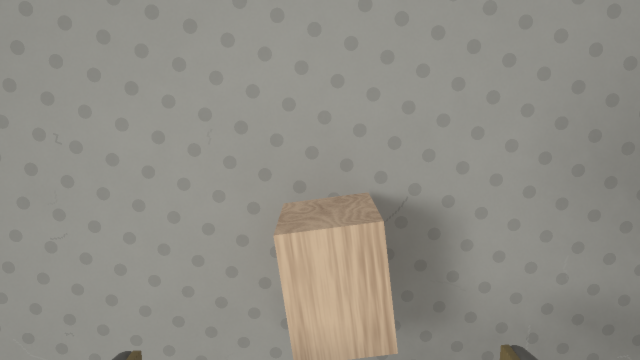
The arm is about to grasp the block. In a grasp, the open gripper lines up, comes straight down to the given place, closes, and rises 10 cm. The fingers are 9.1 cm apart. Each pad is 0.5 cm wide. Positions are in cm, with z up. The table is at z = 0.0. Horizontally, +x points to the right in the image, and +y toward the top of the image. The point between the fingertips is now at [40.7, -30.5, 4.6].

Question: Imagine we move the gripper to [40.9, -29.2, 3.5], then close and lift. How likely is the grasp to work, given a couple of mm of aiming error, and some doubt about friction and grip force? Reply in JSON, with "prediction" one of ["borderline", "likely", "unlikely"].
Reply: {"prediction": "borderline"}
